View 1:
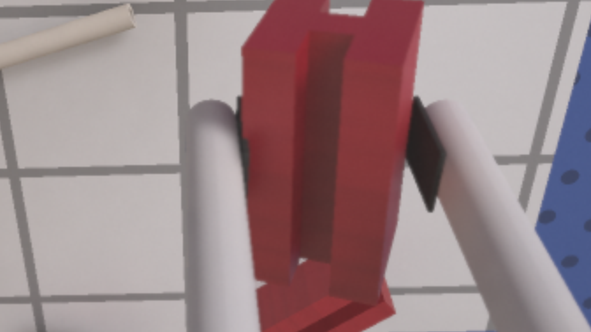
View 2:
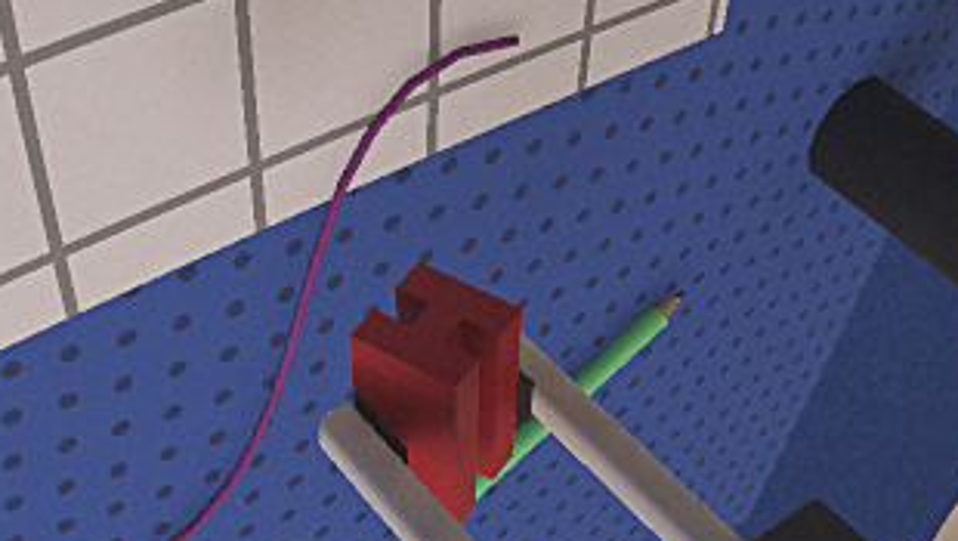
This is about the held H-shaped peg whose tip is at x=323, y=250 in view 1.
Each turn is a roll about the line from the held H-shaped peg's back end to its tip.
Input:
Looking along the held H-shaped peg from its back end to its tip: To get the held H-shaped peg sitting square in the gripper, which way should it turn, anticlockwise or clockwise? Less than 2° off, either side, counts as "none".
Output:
Anticlockwise
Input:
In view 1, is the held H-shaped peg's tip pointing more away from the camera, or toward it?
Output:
Away
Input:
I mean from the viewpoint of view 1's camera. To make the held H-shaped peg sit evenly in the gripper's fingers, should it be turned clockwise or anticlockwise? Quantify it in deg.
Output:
Anticlockwise, 21°
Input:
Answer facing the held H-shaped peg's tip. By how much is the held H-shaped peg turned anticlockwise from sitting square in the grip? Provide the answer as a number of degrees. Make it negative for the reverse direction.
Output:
21
